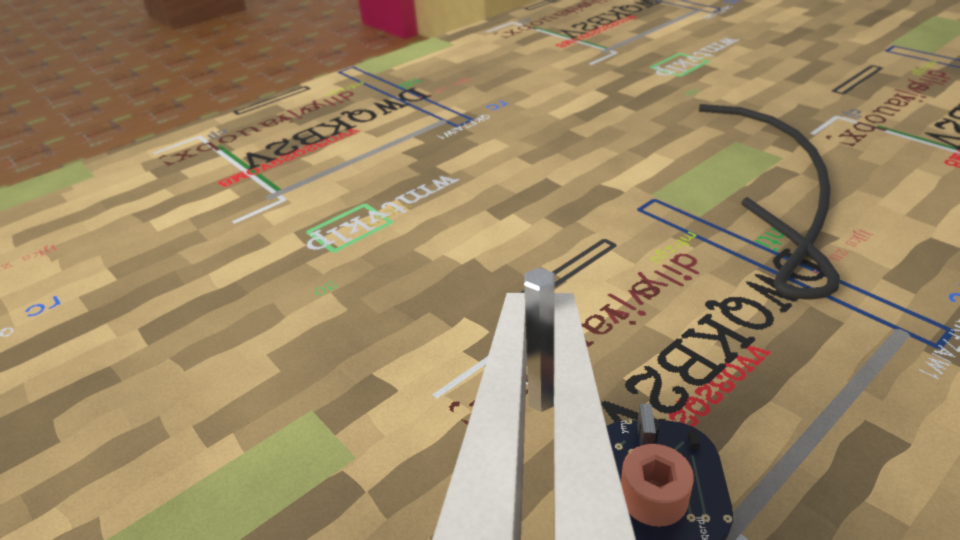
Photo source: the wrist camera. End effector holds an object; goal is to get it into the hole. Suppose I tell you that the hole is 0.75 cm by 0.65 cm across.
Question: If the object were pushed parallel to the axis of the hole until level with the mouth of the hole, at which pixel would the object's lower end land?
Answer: x=541, y=408
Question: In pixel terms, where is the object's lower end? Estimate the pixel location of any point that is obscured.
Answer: x=541, y=401
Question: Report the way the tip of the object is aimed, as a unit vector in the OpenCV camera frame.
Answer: [0.07, 0.75, 0.65]
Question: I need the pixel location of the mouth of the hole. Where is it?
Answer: x=657, y=471
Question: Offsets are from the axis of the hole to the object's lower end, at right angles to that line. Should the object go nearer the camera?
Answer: Yes
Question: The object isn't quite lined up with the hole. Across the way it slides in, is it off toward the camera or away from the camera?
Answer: away
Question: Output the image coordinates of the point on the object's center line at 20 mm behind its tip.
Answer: x=540, y=346
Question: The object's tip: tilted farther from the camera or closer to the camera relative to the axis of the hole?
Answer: farther
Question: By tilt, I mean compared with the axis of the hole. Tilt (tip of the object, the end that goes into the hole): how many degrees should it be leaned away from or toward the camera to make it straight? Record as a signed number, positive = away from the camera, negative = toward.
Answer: -3°
